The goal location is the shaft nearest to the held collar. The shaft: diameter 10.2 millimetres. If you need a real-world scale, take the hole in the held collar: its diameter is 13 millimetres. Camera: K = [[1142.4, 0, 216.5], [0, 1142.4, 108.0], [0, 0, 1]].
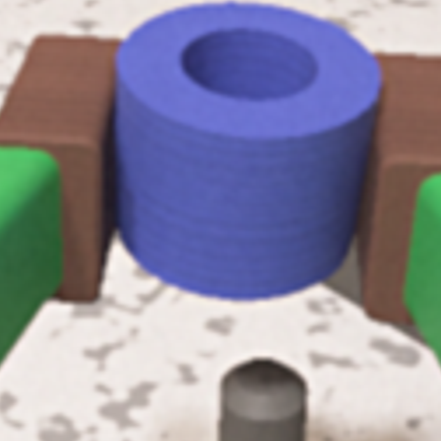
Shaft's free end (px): [264, 375]
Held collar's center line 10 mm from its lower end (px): [241, 141]
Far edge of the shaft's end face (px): [264, 356]
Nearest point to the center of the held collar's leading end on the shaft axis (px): [269, 222]
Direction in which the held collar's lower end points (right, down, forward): [-0.07, 0.83, 0.55]
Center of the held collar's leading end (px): [234, 221]
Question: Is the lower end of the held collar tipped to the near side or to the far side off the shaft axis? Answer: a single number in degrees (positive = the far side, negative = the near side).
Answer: 5
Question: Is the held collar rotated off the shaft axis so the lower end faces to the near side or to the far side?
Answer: Far side
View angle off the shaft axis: 49°
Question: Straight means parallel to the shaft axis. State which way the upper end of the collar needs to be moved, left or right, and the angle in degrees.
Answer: Left, 4 degrees
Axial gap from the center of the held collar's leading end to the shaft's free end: 20 mm
